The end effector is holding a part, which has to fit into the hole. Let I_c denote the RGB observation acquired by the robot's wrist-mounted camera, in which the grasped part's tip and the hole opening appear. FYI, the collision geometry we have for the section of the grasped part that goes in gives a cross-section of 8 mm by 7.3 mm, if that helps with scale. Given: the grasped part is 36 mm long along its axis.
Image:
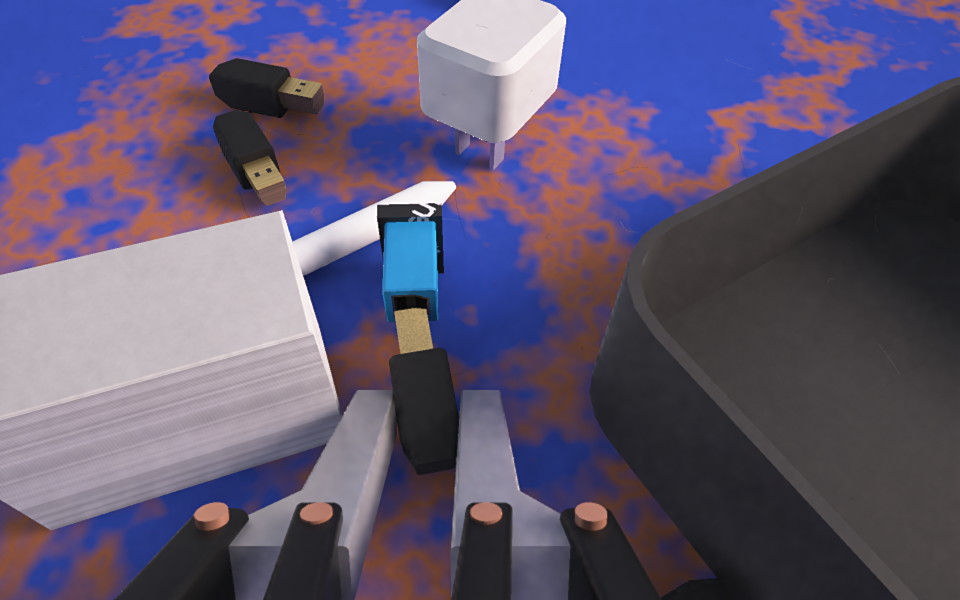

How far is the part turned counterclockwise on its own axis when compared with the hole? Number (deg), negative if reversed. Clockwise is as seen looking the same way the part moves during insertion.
1
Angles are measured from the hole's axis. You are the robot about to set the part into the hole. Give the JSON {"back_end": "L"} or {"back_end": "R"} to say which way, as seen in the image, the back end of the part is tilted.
{"back_end": "R"}
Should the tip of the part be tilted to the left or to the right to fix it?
The tip should be tilted to the right.
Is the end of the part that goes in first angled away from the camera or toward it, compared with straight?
toward
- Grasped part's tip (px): (411, 316)
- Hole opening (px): (411, 306)
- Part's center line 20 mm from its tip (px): (424, 394)
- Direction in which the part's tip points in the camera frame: [-0.19, -0.85, 0.50]
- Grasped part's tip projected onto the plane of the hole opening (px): (411, 309)
